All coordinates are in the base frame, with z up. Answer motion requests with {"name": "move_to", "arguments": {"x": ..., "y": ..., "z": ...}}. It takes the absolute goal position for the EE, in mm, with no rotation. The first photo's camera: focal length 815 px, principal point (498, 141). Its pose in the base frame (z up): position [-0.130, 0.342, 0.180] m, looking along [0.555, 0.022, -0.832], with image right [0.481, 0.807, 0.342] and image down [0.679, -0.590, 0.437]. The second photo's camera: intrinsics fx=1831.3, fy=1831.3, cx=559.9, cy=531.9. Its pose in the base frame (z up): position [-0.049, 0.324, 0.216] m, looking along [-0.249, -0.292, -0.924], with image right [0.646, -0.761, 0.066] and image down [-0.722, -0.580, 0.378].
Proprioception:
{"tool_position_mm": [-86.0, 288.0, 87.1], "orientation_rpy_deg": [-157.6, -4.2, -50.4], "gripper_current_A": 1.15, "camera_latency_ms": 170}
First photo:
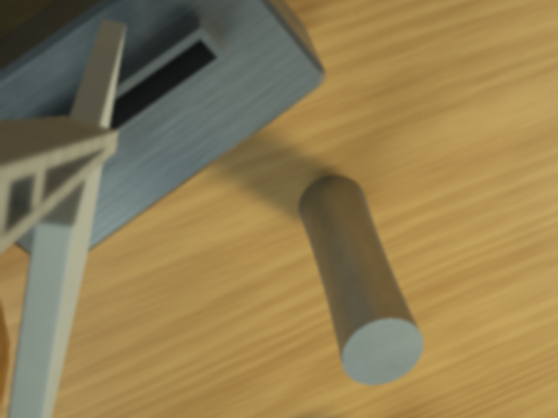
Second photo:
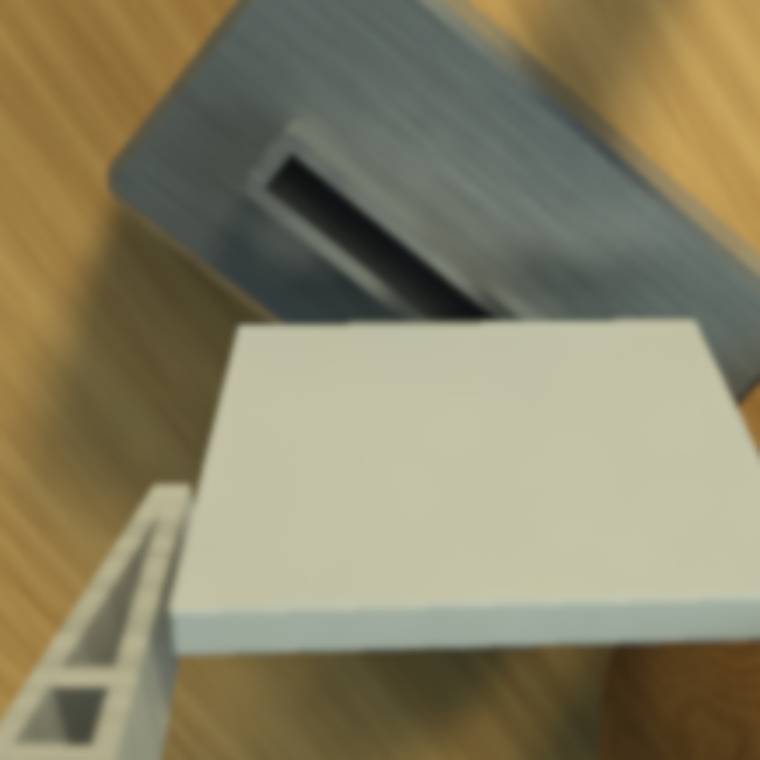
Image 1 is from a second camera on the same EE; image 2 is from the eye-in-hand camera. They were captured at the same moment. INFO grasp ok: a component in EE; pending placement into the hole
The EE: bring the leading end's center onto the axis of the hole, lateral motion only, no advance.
{"name": "move_to", "arguments": {"x": -86.0, "y": 289.3, "z": 87.1}}

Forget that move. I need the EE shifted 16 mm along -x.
{"name": "move_to", "arguments": {"x": -102.0, "y": 288.0, "z": 87.1}}
